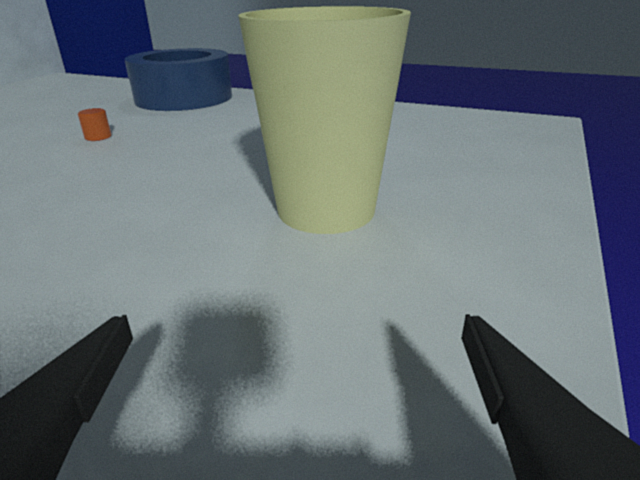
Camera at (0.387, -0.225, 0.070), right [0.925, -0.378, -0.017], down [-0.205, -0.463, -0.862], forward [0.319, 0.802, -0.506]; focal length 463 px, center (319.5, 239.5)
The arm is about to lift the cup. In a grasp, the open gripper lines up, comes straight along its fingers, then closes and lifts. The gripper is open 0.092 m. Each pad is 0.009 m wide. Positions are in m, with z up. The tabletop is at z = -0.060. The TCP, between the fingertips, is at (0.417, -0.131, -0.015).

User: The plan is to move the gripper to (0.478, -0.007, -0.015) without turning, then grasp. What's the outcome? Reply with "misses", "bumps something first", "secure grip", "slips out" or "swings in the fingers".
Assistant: slips out
